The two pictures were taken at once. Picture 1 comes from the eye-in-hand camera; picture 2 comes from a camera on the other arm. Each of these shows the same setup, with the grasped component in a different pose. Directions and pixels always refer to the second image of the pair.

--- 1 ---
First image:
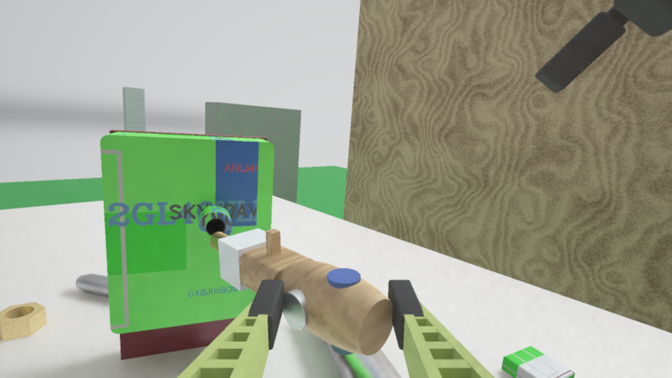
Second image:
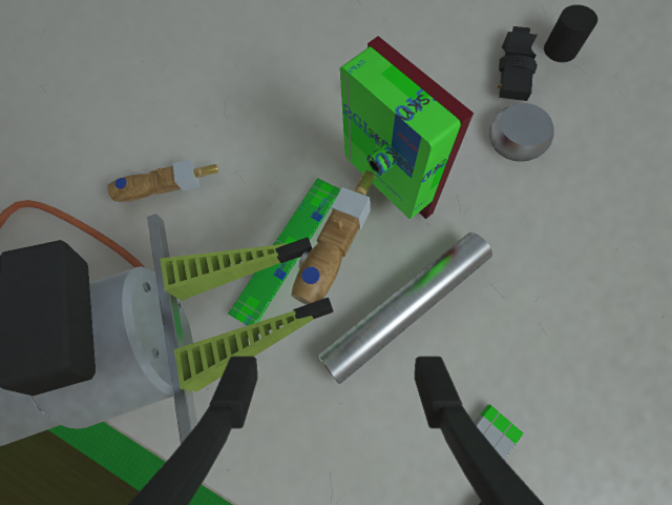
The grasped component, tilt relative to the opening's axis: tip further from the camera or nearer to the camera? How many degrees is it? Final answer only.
Further, 11 degrees
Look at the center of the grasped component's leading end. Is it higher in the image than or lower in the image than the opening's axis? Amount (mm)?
Lower, 2.1 mm
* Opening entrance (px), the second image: [373, 166]
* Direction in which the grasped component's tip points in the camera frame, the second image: [0.44, -0.85, 0.30]

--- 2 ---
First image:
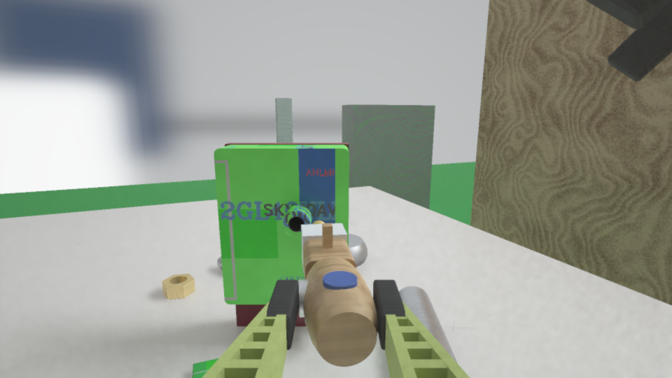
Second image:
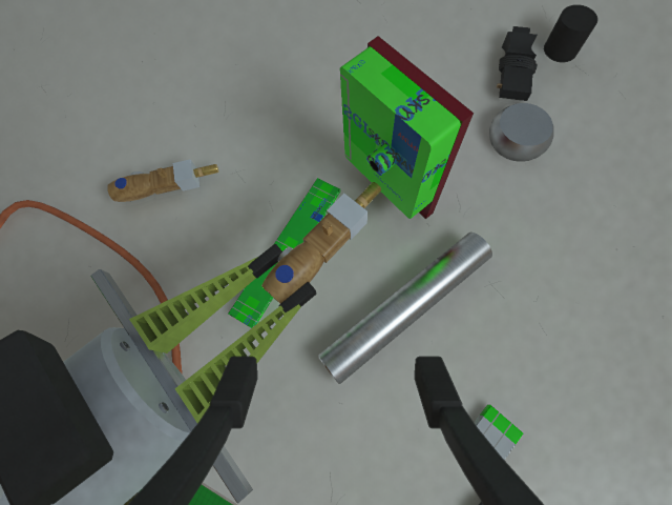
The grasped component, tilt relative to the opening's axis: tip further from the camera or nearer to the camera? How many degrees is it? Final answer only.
Further, 3 degrees
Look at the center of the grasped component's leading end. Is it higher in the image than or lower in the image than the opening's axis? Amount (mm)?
Lower, 9.9 mm
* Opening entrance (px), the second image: [373, 166]
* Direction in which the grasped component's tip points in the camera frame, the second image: [0.67, -0.71, 0.22]

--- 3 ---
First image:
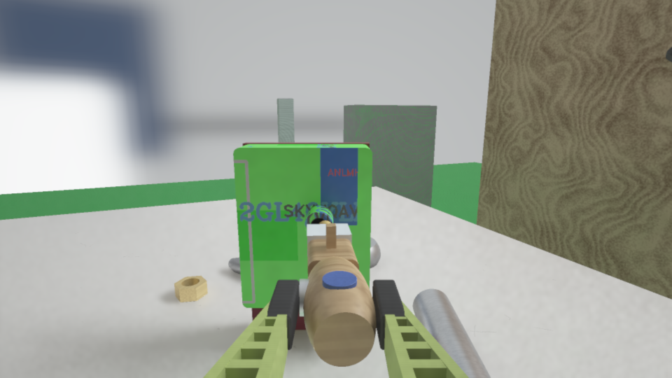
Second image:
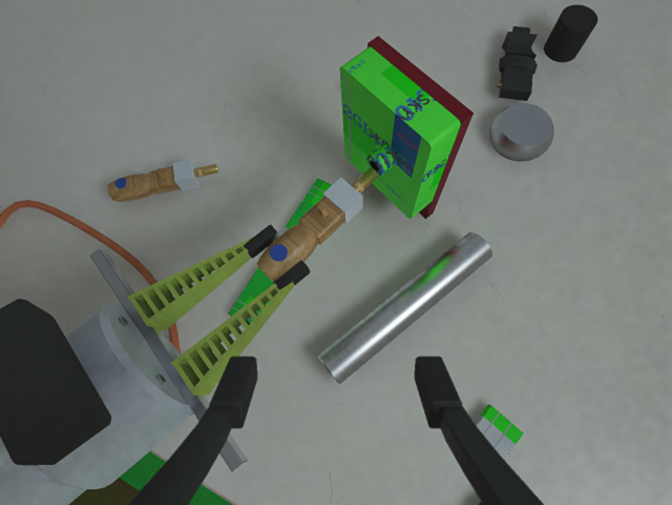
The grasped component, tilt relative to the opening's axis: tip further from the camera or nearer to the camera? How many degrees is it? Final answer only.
Further, 2 degrees
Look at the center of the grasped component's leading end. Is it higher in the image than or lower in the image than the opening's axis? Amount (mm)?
Lower, 2.8 mm
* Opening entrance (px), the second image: [373, 166]
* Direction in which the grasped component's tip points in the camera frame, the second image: [0.70, -0.68, 0.20]

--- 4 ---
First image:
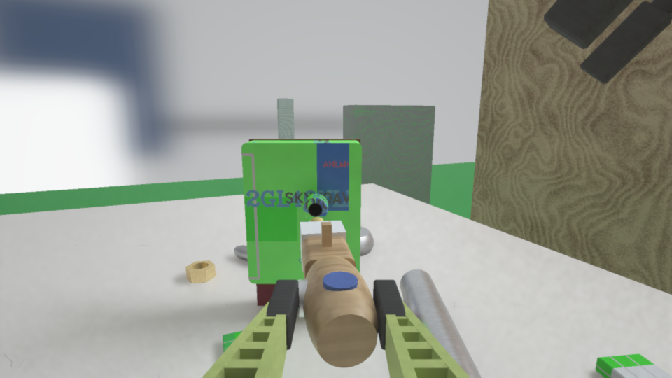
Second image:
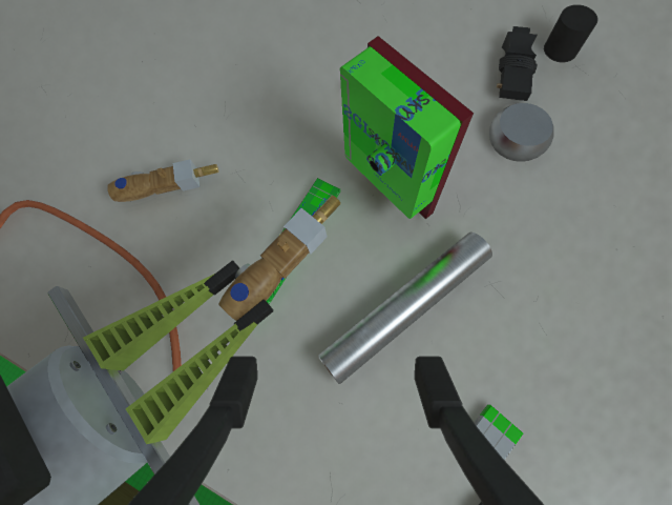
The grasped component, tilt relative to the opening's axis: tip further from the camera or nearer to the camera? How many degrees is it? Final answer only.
Further, 2 degrees
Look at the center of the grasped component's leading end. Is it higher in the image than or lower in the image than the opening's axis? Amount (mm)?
Lower, 1.7 mm
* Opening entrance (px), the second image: [373, 166]
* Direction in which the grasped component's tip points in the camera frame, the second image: [0.66, -0.72, 0.19]
